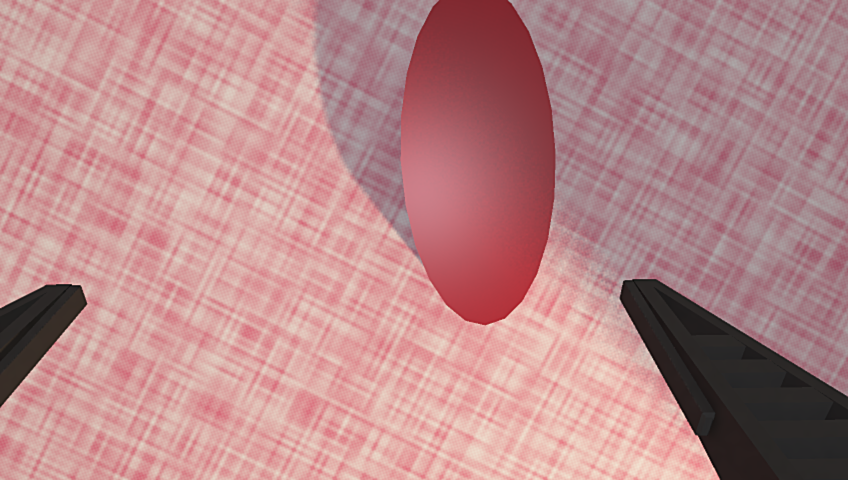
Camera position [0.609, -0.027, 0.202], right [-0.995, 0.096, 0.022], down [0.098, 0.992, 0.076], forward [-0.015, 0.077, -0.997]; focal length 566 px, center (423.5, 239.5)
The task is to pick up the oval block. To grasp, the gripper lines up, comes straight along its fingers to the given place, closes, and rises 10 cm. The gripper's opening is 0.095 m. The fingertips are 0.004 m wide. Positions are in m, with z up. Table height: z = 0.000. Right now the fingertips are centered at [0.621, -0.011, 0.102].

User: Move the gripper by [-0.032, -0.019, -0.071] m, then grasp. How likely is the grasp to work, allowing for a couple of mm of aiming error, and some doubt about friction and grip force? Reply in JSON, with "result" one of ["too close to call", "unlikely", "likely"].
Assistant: {"result": "likely"}

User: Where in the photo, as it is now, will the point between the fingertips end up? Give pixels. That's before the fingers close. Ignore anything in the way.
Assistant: [477, 180]

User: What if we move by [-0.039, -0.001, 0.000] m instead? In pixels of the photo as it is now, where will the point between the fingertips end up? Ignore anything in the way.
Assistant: [573, 265]

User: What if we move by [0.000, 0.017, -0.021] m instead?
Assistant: [373, 351]

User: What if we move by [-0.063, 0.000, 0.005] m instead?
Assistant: [721, 259]

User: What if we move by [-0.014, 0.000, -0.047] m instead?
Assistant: [428, 255]

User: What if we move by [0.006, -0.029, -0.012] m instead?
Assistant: [312, 136]

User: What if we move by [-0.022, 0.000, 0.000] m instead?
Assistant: [479, 278]

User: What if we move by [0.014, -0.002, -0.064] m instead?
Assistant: [328, 253]

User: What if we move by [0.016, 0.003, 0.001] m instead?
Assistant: [265, 319]
